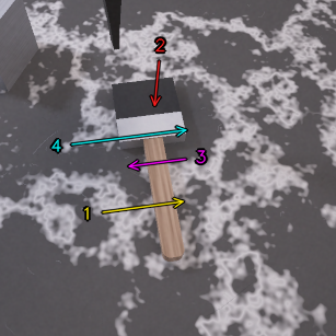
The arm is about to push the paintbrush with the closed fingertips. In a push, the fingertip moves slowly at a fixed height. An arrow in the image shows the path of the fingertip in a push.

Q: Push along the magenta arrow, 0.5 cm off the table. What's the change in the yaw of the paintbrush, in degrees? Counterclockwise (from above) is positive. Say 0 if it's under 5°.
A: -26
